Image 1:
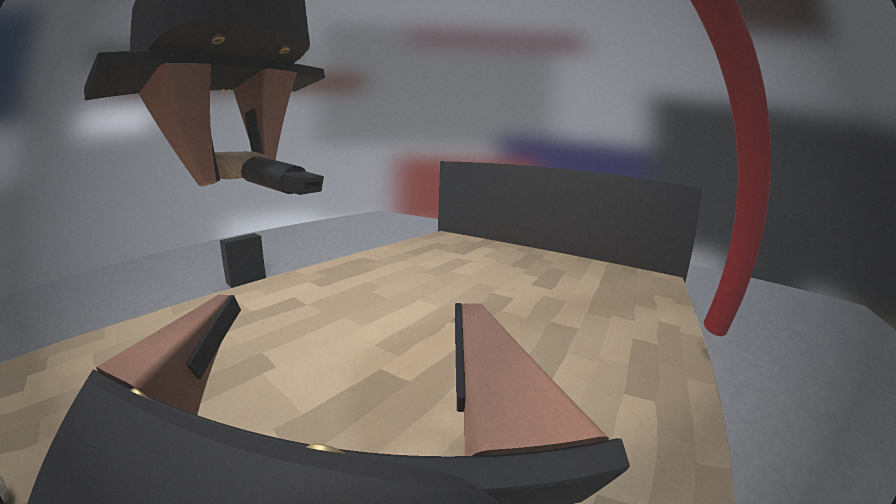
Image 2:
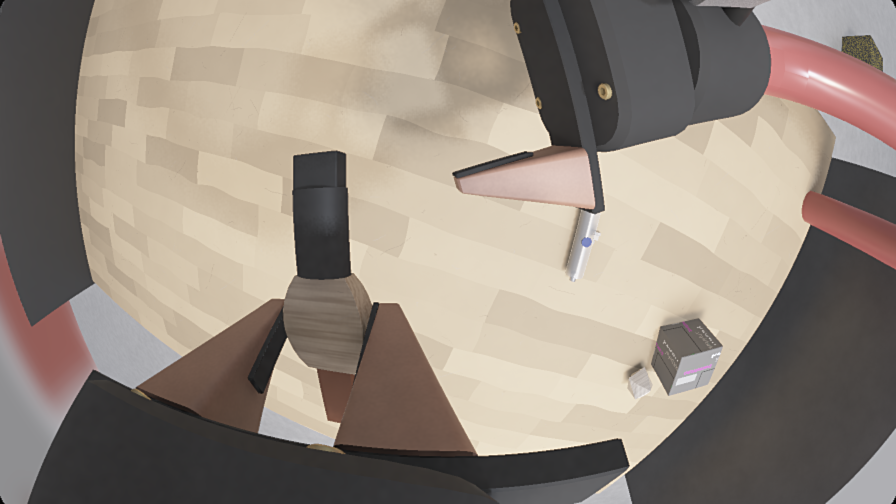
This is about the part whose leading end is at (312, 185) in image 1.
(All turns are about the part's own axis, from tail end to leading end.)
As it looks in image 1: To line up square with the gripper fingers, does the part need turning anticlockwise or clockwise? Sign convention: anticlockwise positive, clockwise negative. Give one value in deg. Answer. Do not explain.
6
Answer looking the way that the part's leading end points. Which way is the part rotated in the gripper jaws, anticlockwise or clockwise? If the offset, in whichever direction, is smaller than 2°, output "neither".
Anticlockwise
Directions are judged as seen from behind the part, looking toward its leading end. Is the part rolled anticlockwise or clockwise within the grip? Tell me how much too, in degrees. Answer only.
6° anticlockwise
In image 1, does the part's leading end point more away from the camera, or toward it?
Toward
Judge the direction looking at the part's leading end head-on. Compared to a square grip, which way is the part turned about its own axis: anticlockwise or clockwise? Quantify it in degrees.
6° clockwise
